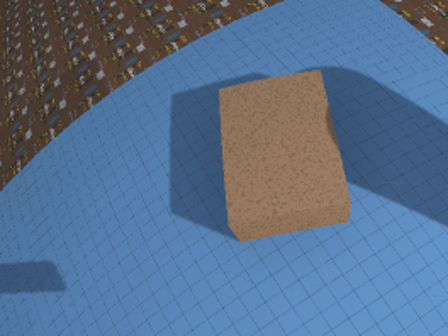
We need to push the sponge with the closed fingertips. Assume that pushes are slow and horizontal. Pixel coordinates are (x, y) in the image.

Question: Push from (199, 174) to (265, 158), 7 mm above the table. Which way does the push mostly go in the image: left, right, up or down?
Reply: right

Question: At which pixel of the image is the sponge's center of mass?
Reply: (280, 149)

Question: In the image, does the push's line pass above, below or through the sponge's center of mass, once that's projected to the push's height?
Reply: Through it

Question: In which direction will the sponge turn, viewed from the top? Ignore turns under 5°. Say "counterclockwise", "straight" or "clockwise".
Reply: straight
